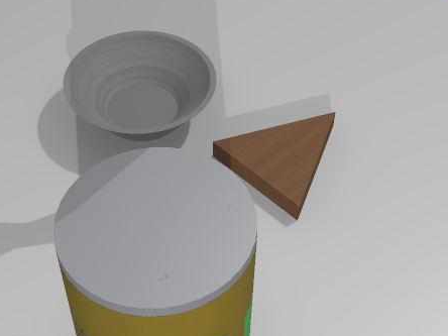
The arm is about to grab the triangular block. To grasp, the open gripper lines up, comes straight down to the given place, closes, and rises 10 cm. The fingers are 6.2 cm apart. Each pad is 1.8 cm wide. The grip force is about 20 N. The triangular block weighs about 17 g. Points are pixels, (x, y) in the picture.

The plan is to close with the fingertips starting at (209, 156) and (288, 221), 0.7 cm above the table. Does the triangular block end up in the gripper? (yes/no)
no
